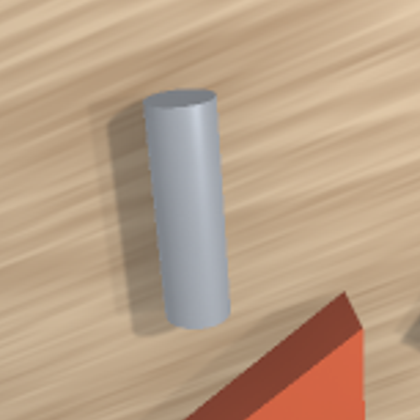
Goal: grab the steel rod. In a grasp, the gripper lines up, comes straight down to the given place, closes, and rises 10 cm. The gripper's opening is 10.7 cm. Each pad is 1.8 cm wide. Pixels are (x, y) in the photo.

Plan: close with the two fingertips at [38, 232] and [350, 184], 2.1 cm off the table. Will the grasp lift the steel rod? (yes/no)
no
